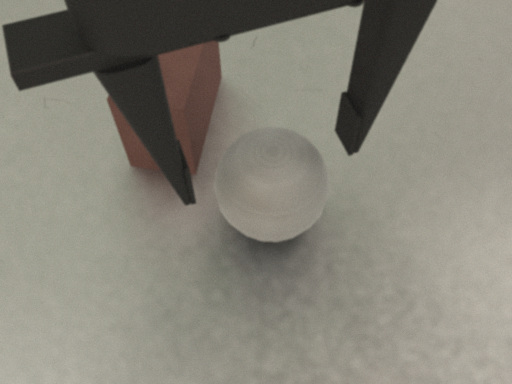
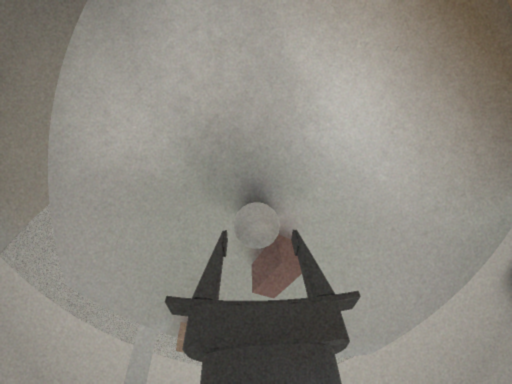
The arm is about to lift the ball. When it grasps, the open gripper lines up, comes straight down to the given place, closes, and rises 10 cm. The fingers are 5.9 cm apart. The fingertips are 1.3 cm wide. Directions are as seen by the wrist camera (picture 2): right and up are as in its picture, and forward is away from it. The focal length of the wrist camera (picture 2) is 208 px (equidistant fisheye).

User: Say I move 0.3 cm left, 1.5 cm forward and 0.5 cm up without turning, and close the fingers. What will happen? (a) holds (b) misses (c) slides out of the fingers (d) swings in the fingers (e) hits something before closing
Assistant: a

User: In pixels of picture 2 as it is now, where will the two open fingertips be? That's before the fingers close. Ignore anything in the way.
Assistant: (226, 227) and (286, 227)

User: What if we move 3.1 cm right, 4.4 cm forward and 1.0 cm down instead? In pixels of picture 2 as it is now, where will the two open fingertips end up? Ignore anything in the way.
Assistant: (260, 236) and (311, 234)
